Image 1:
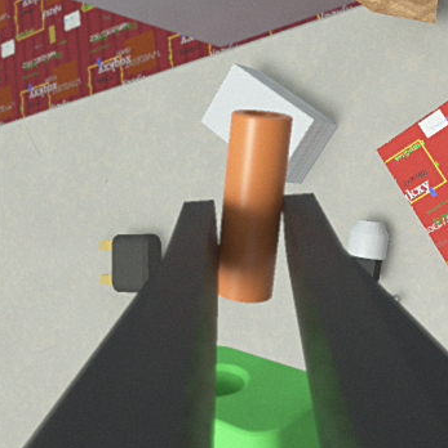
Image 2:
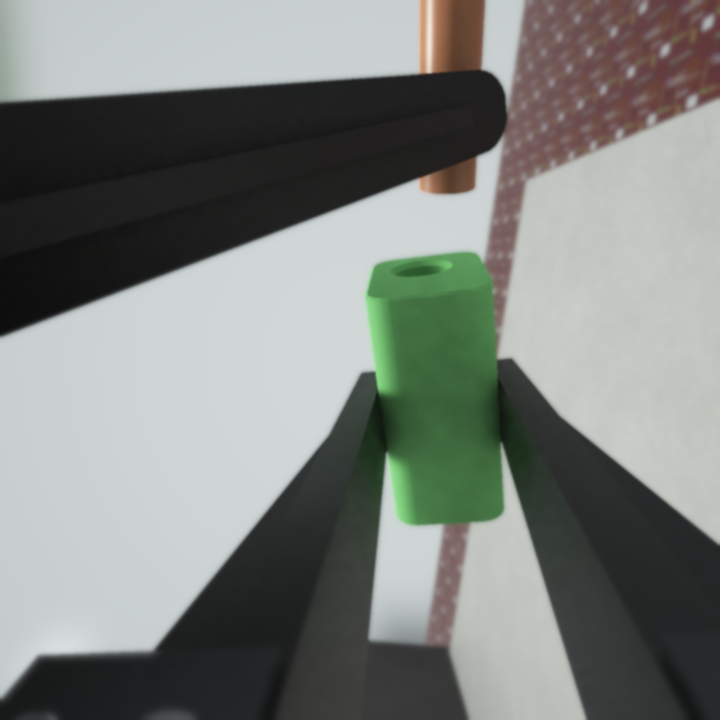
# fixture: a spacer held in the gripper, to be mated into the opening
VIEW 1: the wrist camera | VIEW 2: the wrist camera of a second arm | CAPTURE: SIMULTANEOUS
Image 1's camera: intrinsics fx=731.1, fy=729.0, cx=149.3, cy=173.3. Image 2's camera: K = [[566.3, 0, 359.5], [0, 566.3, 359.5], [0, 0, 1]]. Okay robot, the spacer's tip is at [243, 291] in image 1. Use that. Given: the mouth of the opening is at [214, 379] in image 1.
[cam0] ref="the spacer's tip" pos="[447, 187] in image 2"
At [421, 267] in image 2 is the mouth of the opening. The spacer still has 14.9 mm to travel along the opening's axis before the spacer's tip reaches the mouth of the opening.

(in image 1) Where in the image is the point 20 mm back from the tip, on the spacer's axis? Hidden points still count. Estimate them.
[255, 180]
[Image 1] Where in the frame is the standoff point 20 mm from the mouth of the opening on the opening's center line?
[205, 271]
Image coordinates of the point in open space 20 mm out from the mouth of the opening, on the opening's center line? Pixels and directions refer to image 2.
[410, 161]
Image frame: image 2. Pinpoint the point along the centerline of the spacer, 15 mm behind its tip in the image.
[449, 95]
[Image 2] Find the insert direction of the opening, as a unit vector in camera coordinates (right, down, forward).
[0.14, 0.91, 0.38]
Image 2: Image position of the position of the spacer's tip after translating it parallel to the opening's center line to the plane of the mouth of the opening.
[453, 267]
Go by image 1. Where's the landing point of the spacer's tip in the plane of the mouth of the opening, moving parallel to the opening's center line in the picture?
[249, 370]
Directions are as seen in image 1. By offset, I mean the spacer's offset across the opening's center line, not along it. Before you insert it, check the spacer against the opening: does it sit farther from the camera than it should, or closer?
Farther
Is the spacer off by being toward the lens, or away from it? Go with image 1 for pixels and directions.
Away from the lens, 2.7 mm.
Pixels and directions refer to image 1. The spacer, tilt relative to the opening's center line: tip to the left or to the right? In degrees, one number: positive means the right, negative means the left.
-9.8
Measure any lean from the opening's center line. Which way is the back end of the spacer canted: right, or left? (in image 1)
It's canted right.
